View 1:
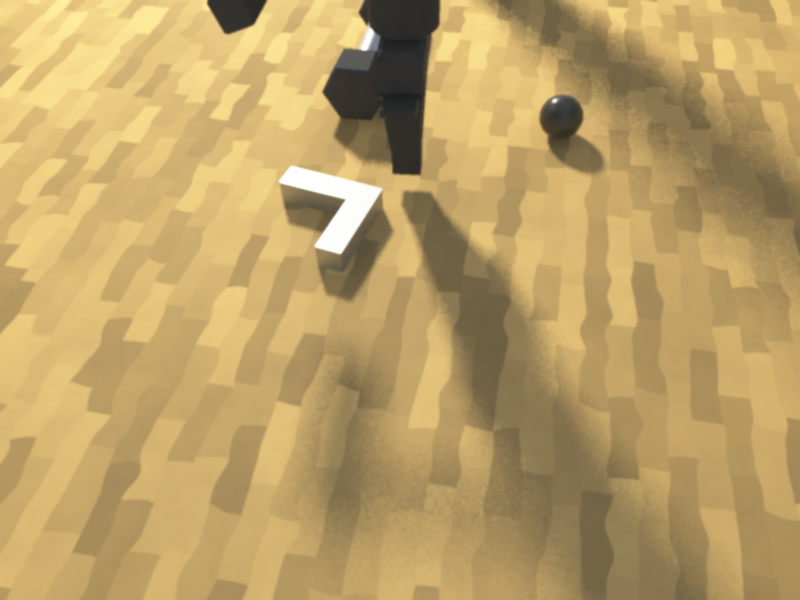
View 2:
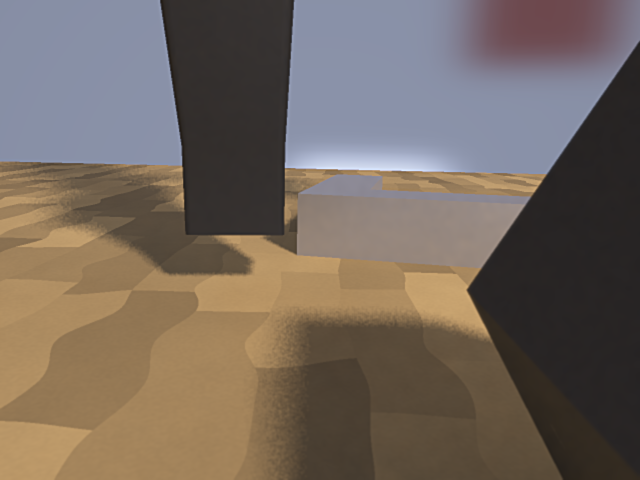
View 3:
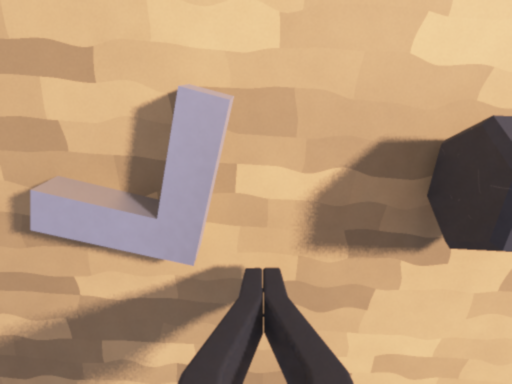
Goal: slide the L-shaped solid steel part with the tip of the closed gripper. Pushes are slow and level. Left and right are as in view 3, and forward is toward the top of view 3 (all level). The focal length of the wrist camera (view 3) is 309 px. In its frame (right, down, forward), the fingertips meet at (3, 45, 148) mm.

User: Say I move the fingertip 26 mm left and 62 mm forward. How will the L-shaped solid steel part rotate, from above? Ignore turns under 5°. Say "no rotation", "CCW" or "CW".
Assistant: CCW

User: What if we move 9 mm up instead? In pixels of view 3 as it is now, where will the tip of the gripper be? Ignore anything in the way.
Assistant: (263, 299)
